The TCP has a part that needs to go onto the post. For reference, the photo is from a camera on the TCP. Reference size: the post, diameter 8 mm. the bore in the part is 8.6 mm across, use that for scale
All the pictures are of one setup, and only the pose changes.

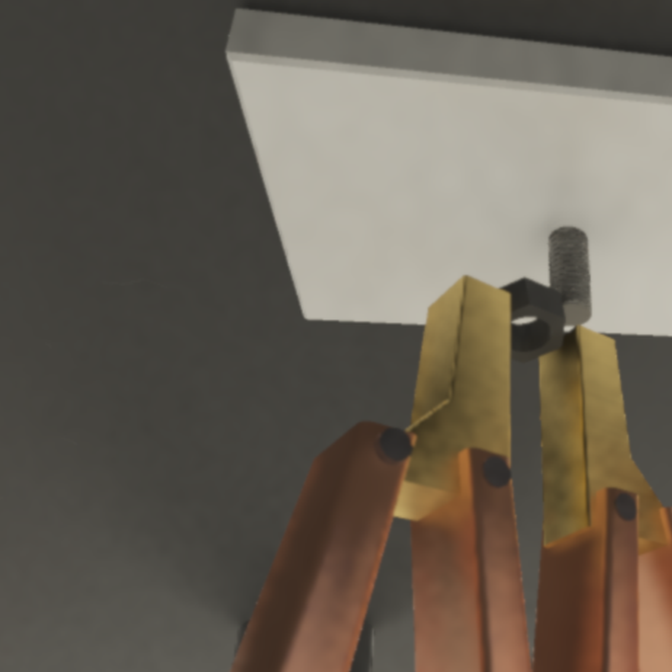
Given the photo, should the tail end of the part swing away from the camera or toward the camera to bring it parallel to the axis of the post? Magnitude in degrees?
8° away
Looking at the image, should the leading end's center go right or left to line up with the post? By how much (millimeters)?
8.9 mm right
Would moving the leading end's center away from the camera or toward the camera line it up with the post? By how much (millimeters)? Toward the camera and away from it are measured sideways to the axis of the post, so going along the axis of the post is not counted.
6.5 mm away

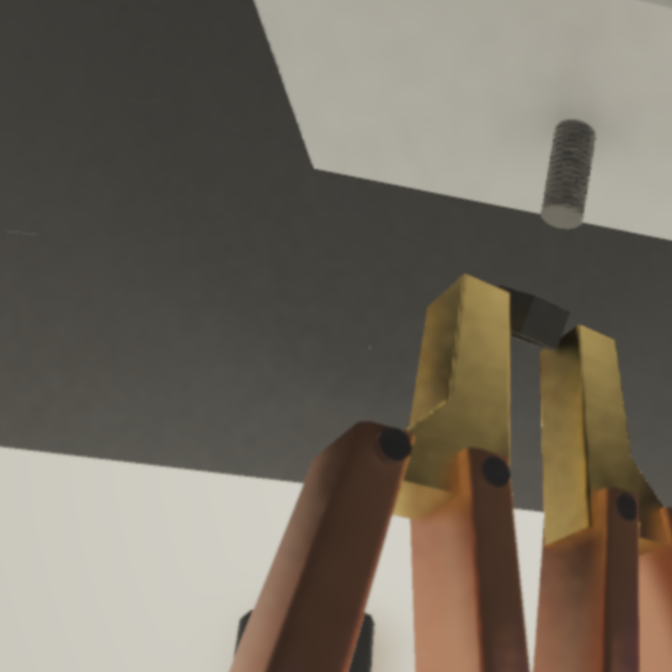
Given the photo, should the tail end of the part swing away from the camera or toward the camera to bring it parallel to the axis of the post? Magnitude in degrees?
17° toward
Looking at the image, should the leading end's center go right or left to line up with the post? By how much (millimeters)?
2.3 mm right
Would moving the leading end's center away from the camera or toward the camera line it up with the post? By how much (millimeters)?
1.5 mm away

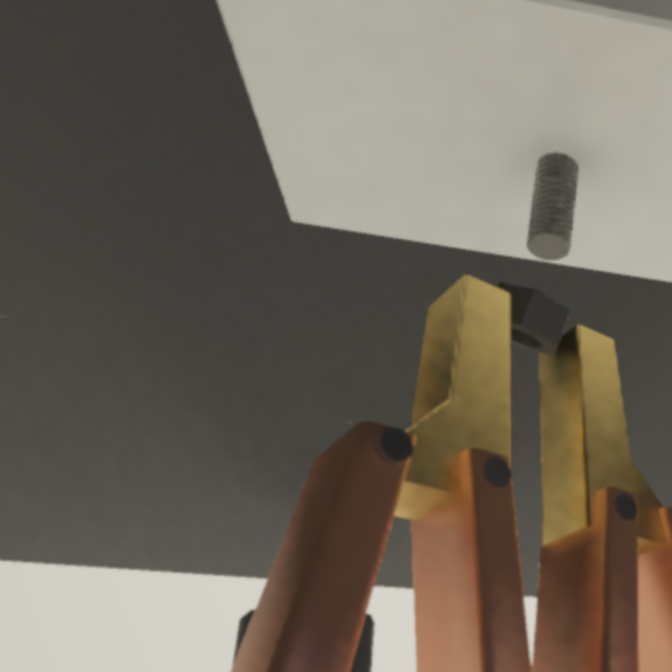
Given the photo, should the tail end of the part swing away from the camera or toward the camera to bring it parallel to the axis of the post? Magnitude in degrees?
13° toward
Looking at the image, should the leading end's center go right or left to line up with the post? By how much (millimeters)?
1.2 mm right
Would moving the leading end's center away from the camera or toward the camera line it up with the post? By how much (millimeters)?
1.8 mm toward

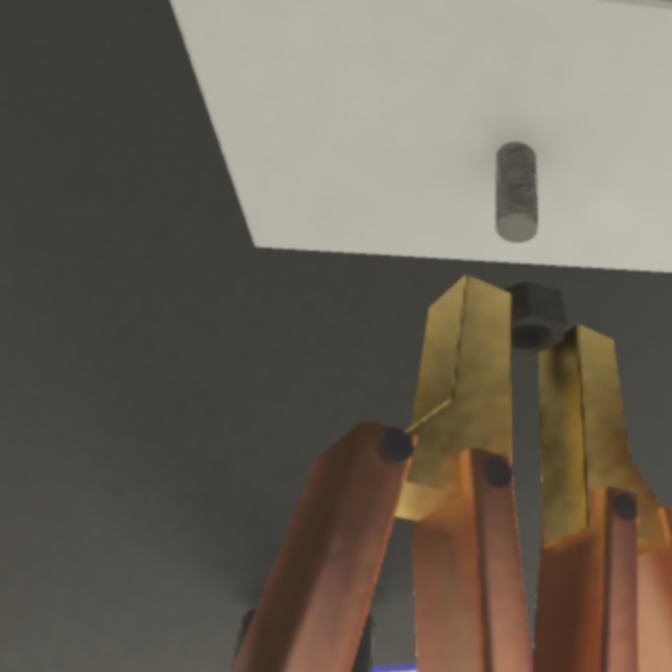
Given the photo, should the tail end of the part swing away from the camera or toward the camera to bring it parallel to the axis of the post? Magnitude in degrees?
5° toward
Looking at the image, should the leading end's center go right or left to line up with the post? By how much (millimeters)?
0.8 mm left
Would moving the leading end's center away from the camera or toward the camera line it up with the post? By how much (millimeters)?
1.2 mm toward

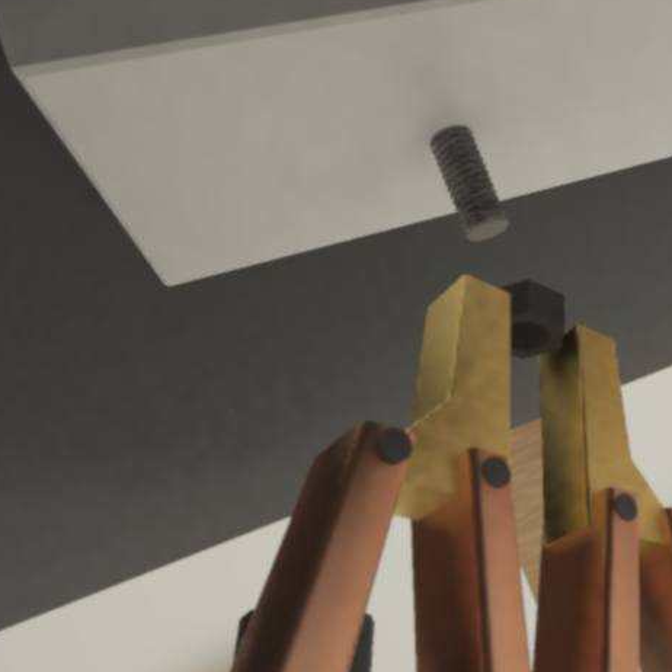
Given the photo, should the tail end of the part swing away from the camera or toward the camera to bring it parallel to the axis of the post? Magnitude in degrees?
23° away
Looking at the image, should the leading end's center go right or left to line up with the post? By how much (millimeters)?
1.1 mm left
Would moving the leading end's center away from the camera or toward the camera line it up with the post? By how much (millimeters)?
1.7 mm toward

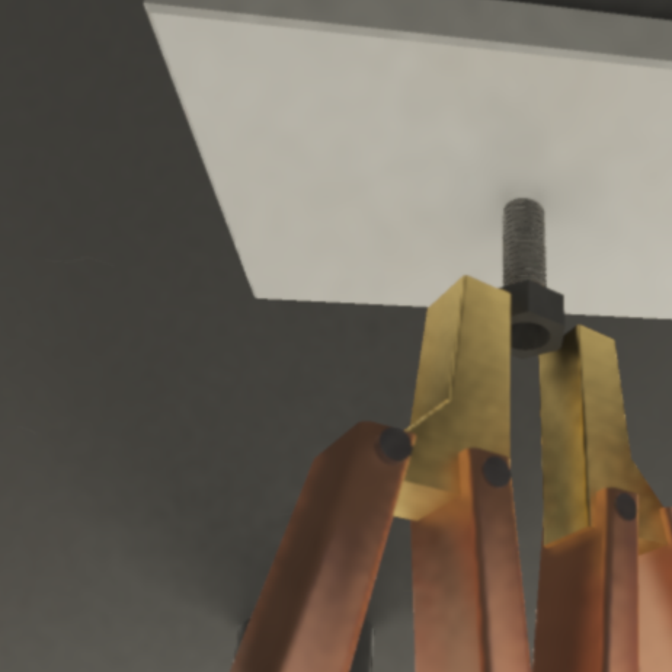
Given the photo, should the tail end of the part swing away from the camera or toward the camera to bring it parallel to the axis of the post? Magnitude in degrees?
0°
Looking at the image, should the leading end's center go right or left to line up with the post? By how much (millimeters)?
0.0 mm
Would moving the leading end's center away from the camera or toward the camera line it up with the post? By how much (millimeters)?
0.0 mm

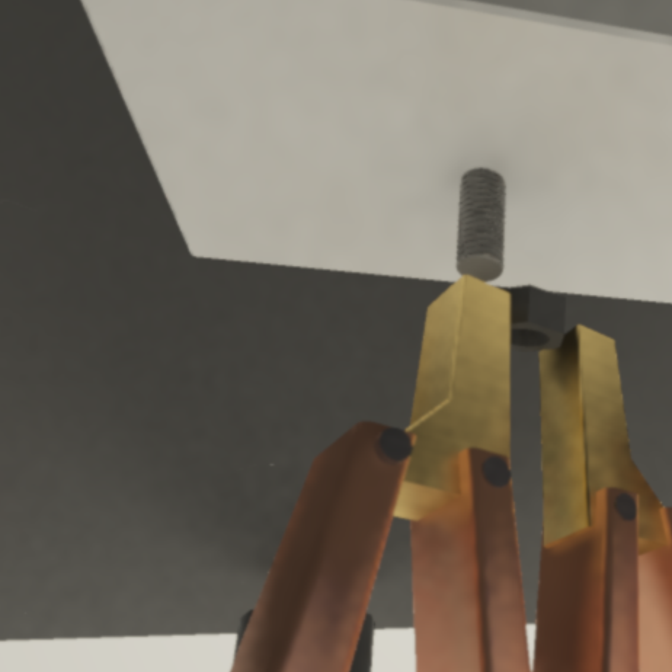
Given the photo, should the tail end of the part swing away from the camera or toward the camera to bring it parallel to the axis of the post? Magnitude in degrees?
9° toward
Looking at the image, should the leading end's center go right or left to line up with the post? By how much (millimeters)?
8.0 mm left
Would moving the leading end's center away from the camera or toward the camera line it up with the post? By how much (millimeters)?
6.8 mm toward

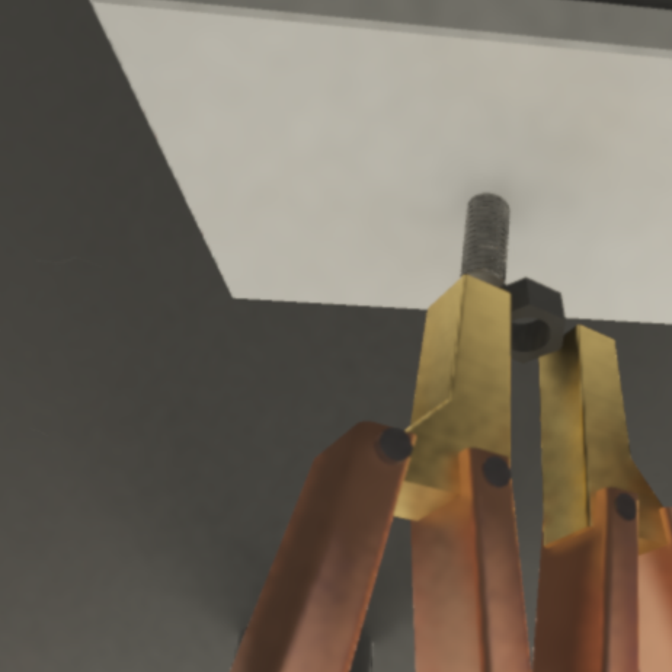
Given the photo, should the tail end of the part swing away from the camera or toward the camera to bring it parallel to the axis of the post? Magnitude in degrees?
8° away
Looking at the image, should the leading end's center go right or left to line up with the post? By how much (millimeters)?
7.1 mm left
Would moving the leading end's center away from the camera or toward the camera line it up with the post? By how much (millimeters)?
3.0 mm toward
